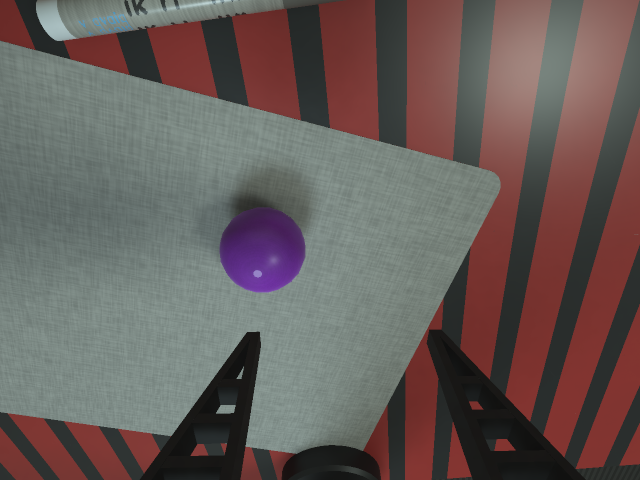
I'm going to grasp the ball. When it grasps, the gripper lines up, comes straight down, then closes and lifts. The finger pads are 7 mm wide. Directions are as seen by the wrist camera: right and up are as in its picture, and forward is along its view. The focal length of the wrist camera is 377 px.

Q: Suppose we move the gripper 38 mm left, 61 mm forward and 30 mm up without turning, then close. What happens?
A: It's held firmly, and lifts cleanly.
